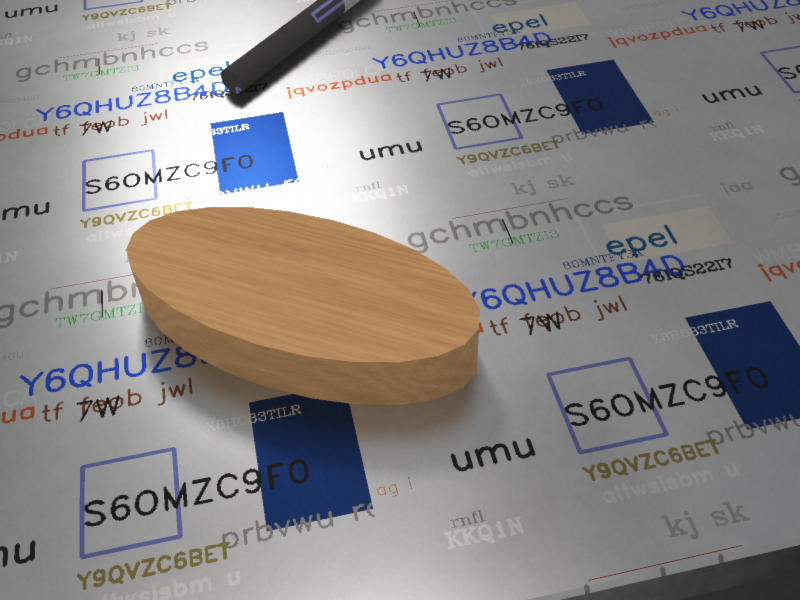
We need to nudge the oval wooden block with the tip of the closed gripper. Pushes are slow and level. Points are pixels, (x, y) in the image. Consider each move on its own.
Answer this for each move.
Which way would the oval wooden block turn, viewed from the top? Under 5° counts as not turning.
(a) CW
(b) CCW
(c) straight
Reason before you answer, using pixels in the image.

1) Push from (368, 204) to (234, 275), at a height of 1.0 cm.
Center of mass: (300, 300)
Looking along the push, its line passes 3.7 cm right of the center of mass.
Pushing on the right turns it counterclockwise.
Answer: b

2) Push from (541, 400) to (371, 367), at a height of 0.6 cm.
Center of mass: (300, 300)
Looking along the push, its line passes 2.3 cm left of the center of mass.
Pushing on the left turns it clockwise.
Answer: a
